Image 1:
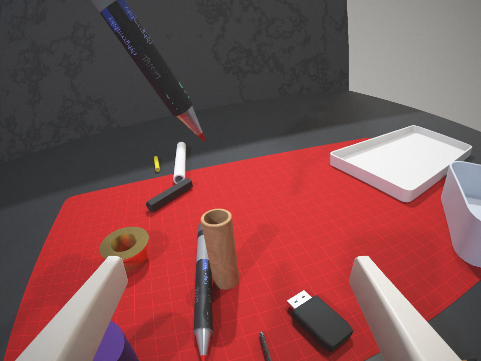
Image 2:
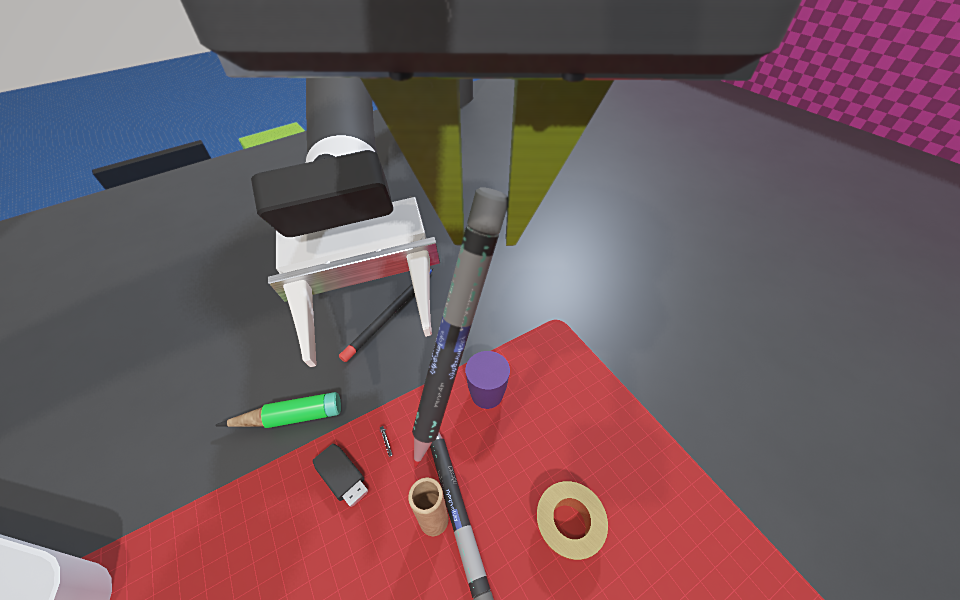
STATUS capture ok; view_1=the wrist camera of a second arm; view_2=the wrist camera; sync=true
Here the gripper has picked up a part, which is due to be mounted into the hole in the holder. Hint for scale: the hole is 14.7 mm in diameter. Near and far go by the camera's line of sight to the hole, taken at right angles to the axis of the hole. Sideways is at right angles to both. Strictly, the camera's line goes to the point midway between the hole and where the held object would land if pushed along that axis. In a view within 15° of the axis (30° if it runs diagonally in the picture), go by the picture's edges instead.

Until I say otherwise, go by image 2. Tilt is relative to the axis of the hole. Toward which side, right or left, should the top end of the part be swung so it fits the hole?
left
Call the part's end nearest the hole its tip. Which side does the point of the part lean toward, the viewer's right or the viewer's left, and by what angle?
The viewer's left, 23.0°
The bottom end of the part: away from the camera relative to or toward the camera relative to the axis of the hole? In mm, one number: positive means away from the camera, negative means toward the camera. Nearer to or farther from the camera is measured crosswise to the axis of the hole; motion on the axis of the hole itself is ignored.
-1
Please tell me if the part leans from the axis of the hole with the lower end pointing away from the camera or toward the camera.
toward
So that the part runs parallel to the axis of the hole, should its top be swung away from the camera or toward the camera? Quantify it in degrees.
toward, 13.7°
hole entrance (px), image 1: (216, 217)
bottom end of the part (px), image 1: (204, 140)
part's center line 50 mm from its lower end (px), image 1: (149, 60)
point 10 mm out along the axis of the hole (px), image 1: (213, 202)
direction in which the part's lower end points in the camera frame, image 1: [0.42, 0.62, 0.66]
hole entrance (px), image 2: (425, 495)
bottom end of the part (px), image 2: (415, 466)
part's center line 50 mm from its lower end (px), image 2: (439, 382)
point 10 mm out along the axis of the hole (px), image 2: (423, 489)
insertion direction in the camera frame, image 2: [0.00, 0.66, 0.75]
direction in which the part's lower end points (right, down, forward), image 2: [-0.26, 0.86, 0.44]
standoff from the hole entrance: 47 mm
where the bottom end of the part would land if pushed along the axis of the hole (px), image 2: (425, 496)
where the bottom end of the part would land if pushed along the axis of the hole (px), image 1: (216, 216)
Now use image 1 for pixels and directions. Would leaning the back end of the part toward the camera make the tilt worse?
Yes
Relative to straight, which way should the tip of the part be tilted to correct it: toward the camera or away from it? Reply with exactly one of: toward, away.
toward
